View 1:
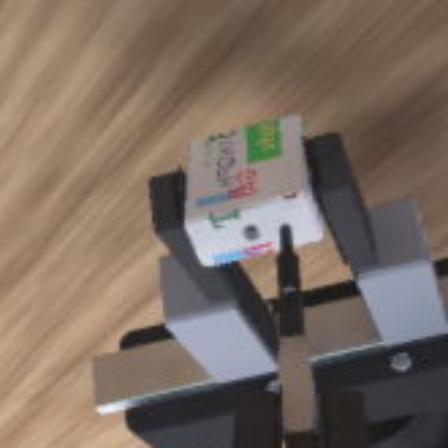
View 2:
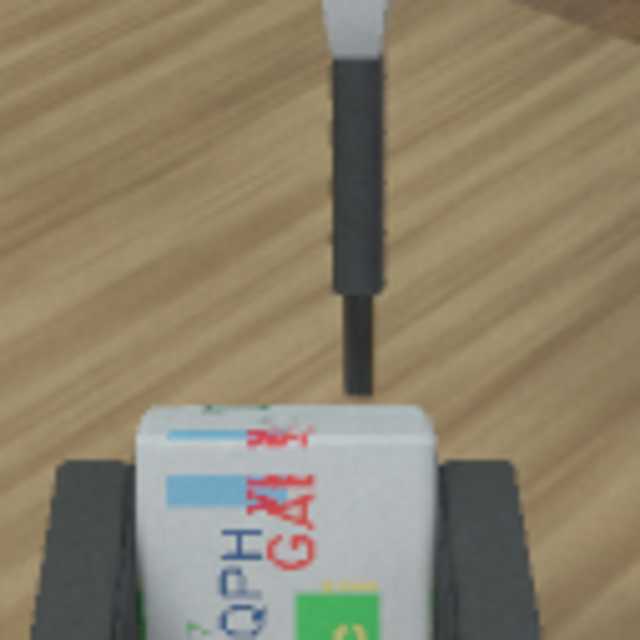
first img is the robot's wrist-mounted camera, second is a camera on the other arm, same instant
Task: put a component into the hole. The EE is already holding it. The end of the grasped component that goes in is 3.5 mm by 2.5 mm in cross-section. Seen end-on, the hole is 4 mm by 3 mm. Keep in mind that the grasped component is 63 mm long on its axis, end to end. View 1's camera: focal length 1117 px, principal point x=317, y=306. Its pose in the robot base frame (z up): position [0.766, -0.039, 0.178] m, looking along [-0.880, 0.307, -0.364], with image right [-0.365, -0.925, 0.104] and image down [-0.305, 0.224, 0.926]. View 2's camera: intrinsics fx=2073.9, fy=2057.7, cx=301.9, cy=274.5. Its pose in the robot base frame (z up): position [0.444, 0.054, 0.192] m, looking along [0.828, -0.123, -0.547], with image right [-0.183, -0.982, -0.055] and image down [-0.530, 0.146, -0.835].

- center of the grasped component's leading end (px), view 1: x=285, y=230
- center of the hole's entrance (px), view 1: x=251, y=233
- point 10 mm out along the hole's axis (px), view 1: x=252, y=267
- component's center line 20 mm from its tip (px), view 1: x=291, y=306
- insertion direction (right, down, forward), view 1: [-0.06, -0.69, 0.72]
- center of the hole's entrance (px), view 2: x=278, y=420
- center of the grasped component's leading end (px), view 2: x=359, y=393
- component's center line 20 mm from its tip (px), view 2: x=358, y=163
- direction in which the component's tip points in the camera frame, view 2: [0.01, 0.98, 0.20]
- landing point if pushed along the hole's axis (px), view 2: x=359, y=418
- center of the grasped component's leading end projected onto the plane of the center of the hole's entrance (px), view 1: x=285, y=223
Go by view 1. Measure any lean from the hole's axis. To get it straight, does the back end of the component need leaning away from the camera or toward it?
Toward the camera
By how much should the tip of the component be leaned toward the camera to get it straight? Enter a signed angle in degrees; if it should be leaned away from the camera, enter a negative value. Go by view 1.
-3°
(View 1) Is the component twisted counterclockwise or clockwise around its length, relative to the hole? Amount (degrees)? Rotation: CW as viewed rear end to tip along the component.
Unclear from this view: somewhere between 46 deg clockwise and 0 deg. A closer look or another angle would help.
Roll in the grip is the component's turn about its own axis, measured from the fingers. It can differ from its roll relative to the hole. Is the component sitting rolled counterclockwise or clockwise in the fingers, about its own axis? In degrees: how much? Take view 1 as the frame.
Can't tell exactly from this view: probably between 10 deg clockwise and 36 deg counterclockwise. I'd look again from closer, or from another side.
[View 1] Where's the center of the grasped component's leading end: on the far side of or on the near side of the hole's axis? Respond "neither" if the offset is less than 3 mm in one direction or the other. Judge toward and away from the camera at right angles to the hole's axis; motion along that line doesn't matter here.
neither
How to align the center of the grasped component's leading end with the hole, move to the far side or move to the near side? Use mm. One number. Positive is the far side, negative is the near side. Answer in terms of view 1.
2
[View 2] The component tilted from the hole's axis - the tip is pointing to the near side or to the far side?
far side
